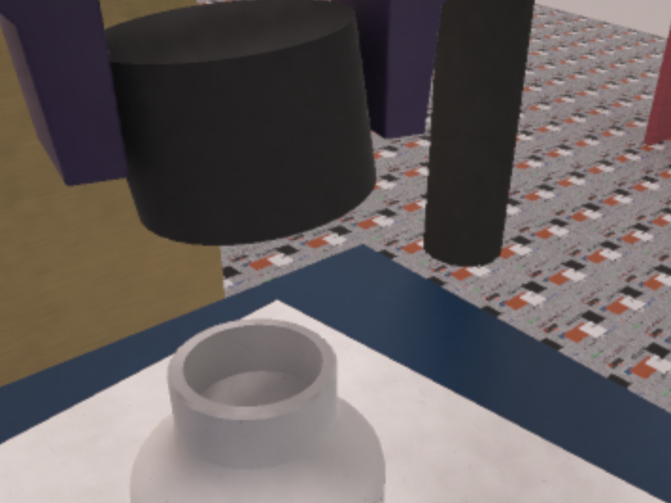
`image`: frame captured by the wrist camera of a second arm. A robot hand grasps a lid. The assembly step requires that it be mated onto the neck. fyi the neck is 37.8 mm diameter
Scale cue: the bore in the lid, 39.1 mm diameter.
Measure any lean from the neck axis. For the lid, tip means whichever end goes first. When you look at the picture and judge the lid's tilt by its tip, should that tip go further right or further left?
The tip should go further left.

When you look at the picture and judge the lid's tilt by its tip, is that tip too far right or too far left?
The tip is too far right.

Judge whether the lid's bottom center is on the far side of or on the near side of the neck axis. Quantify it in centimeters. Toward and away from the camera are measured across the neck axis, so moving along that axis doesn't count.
0.8 cm to the near side
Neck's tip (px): (254, 362)
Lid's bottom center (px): (260, 190)
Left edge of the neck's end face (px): (170, 368)
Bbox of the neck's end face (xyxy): [170, 318, 334, 414]
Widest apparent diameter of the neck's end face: 164 px
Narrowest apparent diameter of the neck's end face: 95 px
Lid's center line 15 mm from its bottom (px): (242, 112)
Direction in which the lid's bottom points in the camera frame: [0.06, 0.82, 0.56]
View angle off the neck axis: 53 deg
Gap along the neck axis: 4.6 cm
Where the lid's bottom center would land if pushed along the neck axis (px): (271, 383)
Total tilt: 9 deg
